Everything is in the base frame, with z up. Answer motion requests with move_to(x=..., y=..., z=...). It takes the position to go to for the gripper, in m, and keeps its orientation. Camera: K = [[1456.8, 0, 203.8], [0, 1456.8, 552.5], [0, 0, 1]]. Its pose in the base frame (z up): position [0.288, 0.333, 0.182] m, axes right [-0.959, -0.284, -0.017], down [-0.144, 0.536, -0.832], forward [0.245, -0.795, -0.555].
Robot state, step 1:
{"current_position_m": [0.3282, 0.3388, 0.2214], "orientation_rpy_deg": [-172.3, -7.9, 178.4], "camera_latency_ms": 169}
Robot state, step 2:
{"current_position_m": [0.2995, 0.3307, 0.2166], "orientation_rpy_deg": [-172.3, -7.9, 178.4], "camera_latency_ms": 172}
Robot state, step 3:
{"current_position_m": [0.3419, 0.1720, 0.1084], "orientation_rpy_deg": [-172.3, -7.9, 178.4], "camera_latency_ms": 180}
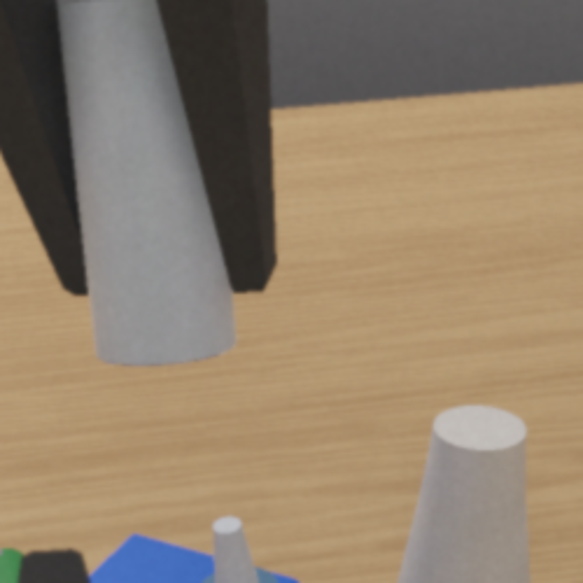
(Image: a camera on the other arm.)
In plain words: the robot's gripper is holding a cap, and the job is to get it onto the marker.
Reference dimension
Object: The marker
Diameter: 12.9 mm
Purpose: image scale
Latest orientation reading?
[-172.3, -7.9, 178.4]
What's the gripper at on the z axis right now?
0.1084
